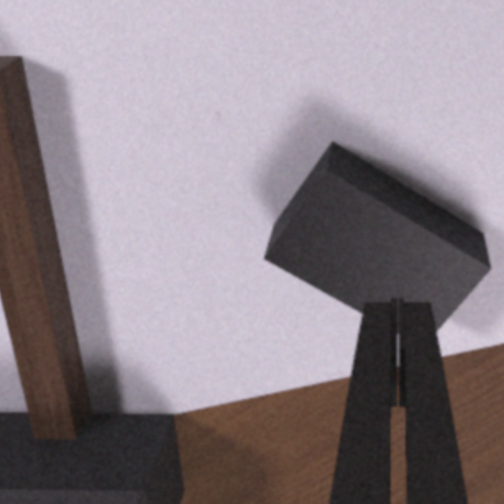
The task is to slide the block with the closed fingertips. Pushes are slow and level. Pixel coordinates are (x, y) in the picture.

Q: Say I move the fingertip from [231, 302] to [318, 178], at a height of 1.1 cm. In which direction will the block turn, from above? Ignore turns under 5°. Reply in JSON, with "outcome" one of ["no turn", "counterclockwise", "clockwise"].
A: {"outcome": "clockwise"}
